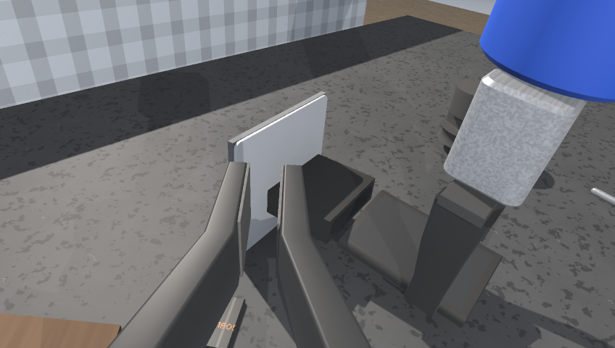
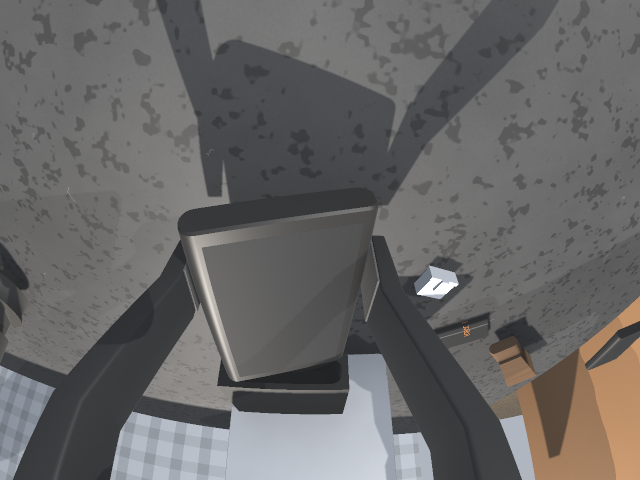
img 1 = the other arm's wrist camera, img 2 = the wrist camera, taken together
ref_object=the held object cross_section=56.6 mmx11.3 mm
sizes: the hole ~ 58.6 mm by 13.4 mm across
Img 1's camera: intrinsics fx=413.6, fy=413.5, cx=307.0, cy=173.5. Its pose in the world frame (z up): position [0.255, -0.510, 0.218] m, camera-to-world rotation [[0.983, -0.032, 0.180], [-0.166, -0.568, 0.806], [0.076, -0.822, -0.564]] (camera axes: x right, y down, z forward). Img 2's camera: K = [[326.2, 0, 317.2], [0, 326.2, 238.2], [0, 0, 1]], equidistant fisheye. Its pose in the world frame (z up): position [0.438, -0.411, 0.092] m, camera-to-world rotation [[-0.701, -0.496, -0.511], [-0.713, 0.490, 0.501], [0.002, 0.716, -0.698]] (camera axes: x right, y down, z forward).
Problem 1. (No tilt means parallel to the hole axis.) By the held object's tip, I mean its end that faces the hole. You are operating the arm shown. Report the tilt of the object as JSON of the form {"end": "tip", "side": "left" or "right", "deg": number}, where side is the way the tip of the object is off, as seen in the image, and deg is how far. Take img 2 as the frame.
{"end": "tip", "side": "left", "deg": 5}
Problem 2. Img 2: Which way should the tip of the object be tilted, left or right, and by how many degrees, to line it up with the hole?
Right, 5 degrees
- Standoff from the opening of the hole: 8 mm
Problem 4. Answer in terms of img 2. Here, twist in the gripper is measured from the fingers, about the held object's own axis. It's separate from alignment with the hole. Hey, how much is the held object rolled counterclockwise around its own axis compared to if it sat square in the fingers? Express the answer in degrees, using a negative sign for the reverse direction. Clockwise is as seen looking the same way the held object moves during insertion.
+17
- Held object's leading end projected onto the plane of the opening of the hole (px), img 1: x=350, y=212
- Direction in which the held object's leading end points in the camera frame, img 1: [-0.77, -0.45, 0.44]
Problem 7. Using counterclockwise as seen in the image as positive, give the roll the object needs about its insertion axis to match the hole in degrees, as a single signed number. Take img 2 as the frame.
-17
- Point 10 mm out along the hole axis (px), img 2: x=280, y=363
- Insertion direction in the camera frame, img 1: [-0.82, -0.37, 0.43]
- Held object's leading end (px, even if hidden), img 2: x=285, y=361
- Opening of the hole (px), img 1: x=352, y=209
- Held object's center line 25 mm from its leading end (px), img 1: x=391, y=235
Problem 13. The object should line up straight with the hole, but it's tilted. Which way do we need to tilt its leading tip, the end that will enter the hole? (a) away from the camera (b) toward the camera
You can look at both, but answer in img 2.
a
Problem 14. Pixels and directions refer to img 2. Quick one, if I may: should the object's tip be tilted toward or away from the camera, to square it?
Away
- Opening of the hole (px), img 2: x=282, y=371
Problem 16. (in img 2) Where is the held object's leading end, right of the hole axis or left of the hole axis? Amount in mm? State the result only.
3 mm right
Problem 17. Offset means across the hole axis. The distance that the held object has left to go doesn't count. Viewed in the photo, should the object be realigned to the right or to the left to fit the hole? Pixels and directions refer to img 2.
Left
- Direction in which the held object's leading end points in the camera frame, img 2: [-0.06, 0.74, 0.67]
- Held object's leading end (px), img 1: x=360, y=217
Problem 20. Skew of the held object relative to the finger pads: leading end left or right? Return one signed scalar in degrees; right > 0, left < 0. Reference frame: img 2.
+1
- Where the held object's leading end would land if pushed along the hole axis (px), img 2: x=287, y=368
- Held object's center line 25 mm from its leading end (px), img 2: x=284, y=335
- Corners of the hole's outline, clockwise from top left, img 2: x=227, y=356, x=341, y=359, x=342, y=383, x=224, y=380
